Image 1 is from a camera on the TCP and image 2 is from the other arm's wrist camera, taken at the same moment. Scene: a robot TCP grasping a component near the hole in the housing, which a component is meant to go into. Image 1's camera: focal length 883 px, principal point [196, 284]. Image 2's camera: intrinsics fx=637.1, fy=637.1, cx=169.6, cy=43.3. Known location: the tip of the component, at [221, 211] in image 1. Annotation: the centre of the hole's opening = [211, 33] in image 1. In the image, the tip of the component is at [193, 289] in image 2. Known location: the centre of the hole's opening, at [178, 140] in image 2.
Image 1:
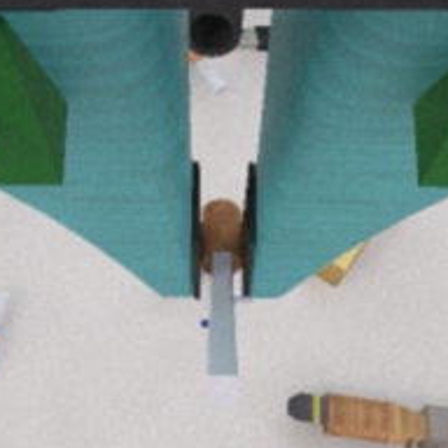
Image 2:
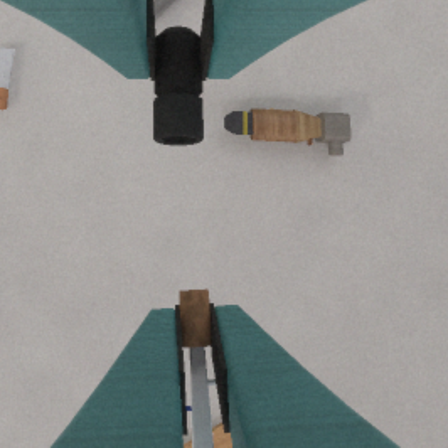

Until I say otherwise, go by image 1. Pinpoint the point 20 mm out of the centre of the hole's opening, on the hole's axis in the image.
[204, 112]

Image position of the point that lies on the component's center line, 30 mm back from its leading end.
[221, 375]

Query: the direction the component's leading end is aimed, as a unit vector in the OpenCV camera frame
[0.02, -0.78, 0.62]

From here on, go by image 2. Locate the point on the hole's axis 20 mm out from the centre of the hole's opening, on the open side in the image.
[179, 242]

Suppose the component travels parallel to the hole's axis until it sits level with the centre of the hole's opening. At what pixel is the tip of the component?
[192, 153]

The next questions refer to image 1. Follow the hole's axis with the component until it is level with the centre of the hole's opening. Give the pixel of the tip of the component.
[228, 94]

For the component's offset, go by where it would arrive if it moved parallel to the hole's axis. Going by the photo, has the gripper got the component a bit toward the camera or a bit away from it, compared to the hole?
A bit away from the camera, 12.3 mm.

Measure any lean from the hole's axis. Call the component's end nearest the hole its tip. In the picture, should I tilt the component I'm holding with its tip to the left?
No
